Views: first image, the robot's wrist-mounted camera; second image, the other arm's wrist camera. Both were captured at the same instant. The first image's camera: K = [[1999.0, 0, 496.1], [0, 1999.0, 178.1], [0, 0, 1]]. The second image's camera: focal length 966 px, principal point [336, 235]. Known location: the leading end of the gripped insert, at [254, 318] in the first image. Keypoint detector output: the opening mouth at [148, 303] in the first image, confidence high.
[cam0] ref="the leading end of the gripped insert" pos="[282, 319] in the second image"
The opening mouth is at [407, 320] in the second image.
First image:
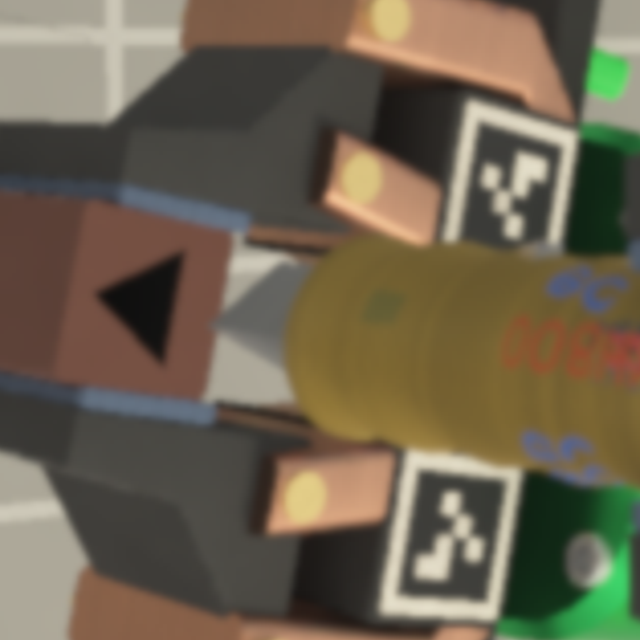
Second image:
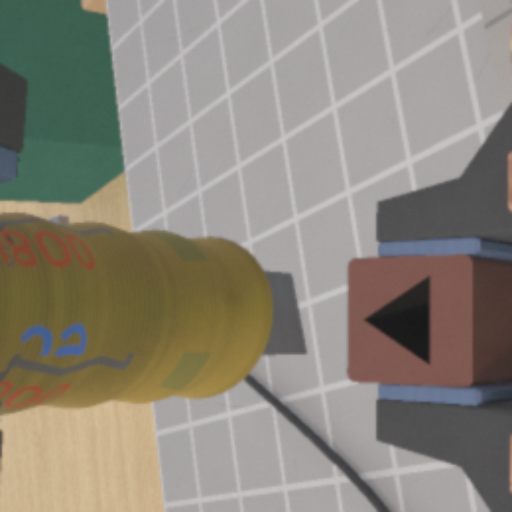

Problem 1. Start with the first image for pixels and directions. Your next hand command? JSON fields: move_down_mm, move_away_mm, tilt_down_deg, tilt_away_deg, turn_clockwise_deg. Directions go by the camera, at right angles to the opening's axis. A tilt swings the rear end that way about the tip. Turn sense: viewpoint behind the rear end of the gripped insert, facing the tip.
{"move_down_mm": 0.1, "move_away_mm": 4.8, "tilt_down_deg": 0, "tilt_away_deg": 1, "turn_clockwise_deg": 14}
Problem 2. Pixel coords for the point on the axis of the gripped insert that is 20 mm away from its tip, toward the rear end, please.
[445, 346]
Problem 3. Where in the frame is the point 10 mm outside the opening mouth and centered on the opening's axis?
[227, 316]
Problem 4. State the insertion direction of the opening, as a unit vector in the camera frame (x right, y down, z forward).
[-0.76, -0.06, 0.65]
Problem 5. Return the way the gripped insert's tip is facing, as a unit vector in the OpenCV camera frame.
[-0.75, -0.05, 0.66]
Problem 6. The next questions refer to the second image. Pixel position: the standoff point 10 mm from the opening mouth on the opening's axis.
[363, 319]
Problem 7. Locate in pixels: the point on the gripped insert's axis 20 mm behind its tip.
[143, 316]
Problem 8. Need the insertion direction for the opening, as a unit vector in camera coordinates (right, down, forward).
[0.54, 0.08, 0.84]
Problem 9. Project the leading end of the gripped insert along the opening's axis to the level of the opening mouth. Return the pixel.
[372, 319]
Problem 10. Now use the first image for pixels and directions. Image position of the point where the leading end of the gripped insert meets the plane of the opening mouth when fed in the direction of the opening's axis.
[103, 295]
